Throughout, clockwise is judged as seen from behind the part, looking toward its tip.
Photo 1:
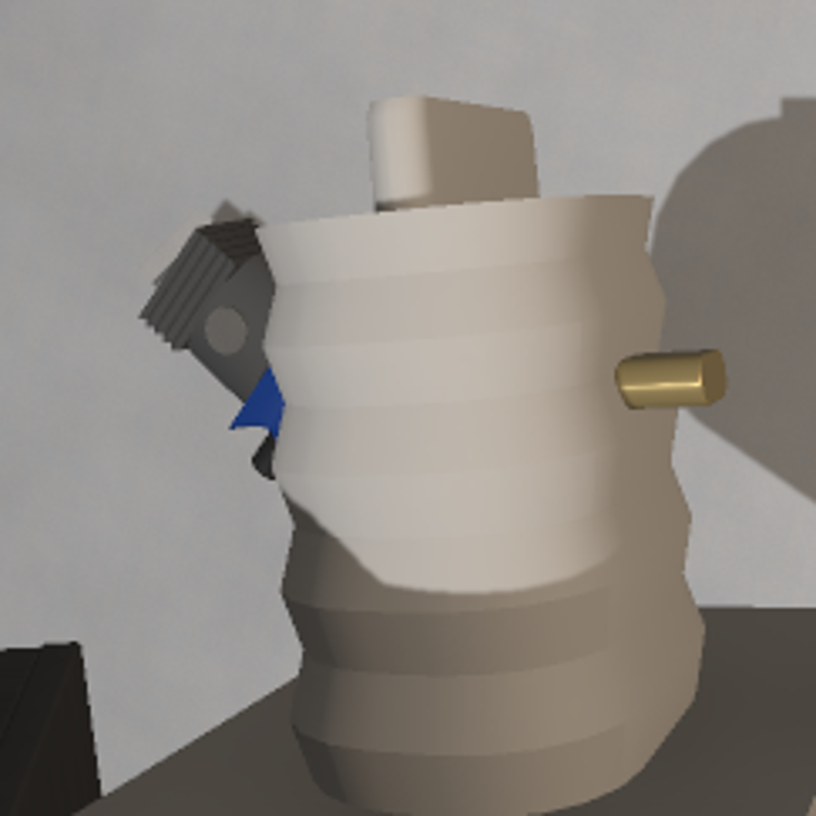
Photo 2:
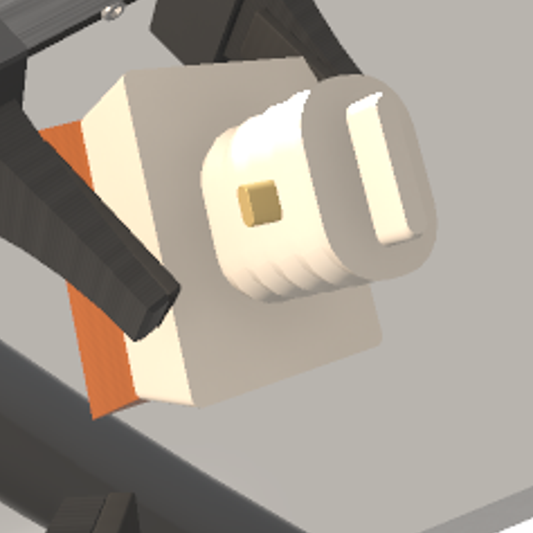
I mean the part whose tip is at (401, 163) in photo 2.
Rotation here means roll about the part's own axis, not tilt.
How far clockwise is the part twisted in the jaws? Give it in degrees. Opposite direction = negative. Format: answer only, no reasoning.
-24

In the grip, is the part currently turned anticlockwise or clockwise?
anticlockwise
